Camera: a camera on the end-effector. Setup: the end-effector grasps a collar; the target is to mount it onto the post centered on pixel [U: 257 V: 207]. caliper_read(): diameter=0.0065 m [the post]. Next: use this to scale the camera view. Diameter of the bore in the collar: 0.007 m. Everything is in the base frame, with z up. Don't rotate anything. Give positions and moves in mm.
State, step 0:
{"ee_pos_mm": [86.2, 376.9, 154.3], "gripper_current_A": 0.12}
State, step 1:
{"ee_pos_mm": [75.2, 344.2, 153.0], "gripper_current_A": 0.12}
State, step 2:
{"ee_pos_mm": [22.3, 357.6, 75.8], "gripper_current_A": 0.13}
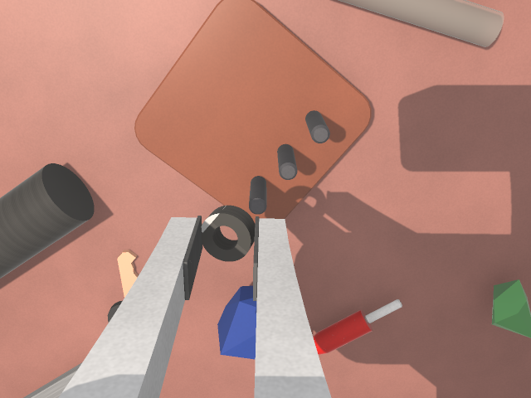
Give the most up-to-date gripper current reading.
0.13 A

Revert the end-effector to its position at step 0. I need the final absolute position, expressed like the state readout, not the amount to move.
[86.2, 376.9, 154.3]

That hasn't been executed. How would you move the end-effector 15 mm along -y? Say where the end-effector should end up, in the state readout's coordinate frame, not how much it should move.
[22.3, 342.6, 75.8]
